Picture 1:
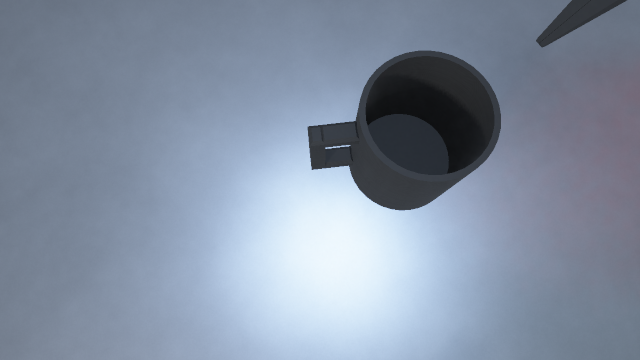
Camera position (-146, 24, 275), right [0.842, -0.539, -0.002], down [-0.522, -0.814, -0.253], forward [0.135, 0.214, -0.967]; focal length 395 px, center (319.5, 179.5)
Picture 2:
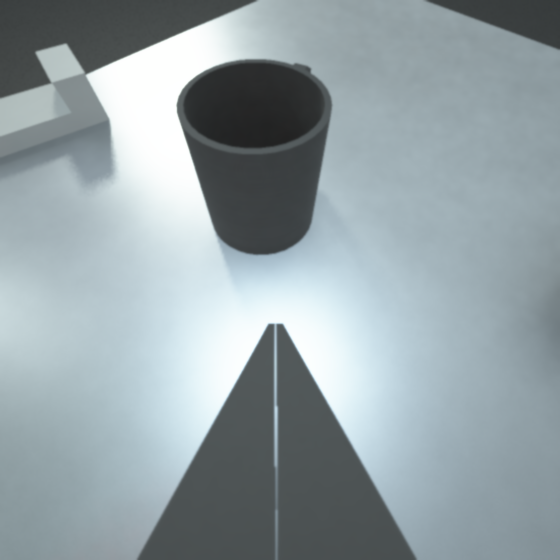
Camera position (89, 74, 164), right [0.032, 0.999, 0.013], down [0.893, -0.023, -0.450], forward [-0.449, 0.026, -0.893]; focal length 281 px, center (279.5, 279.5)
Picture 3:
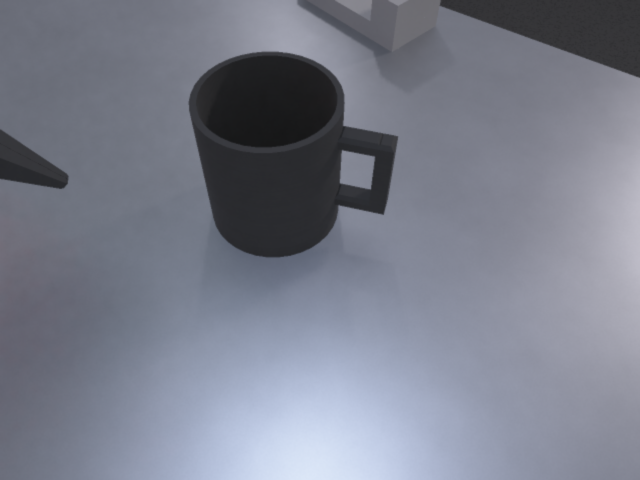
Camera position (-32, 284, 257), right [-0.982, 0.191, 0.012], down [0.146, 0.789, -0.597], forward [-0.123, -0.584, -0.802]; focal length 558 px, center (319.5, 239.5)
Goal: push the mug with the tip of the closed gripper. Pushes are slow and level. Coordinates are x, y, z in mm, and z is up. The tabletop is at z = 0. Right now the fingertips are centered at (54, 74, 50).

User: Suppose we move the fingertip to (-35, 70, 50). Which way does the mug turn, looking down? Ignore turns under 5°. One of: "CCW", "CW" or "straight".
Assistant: straight
